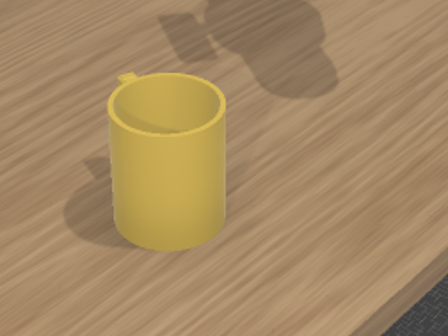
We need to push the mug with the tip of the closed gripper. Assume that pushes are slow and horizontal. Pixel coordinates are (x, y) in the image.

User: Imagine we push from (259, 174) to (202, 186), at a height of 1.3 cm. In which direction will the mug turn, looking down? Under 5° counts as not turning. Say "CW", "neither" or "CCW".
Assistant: neither
